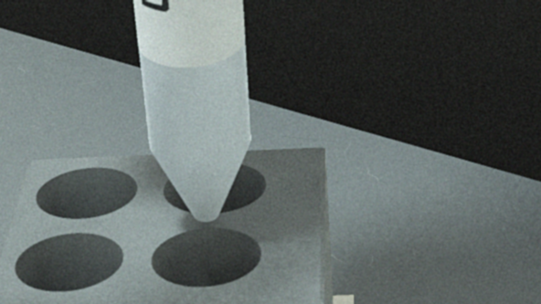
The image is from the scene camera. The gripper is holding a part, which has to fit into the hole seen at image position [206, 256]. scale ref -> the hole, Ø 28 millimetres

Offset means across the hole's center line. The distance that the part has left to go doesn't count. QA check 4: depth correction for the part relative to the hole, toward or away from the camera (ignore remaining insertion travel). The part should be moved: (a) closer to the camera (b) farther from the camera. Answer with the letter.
a
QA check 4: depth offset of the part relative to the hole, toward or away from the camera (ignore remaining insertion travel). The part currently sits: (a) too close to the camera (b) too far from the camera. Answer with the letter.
b
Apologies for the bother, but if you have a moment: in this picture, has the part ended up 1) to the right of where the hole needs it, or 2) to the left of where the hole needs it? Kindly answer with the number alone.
1
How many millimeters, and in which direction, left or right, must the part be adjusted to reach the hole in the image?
1.1 mm, left
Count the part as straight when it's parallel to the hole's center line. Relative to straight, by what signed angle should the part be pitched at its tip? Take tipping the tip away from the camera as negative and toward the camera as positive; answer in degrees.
+5°
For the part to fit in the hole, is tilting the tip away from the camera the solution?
No
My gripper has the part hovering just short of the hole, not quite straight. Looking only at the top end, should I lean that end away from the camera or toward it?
Away from the camera.
